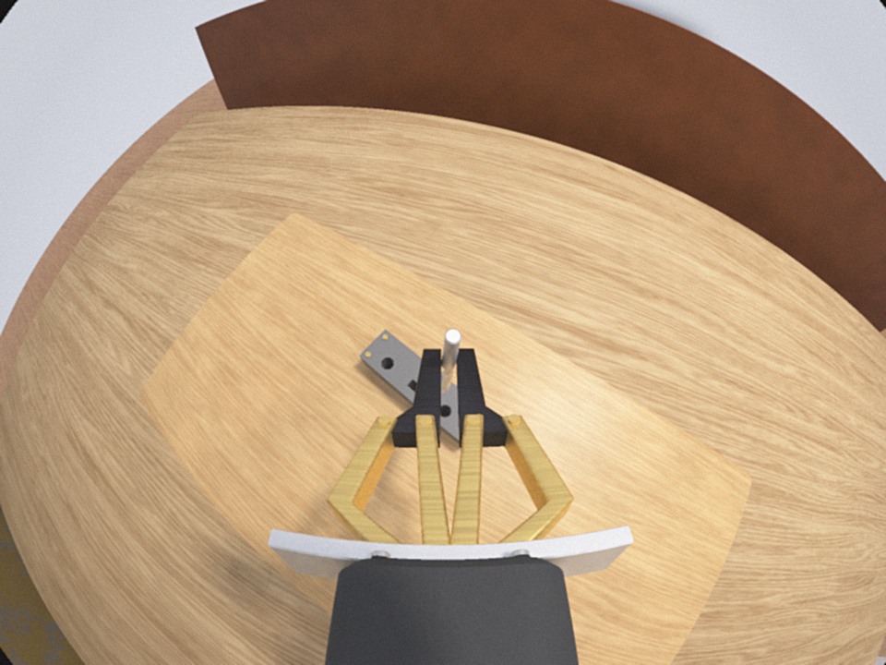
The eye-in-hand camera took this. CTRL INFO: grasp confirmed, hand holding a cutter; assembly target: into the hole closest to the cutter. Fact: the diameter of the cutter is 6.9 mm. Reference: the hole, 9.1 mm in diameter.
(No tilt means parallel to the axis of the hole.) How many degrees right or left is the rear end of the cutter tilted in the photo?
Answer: 4° right.
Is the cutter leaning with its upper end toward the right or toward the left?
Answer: Its upper end is leaning toward the right.
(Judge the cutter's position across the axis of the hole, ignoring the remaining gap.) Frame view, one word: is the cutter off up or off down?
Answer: up
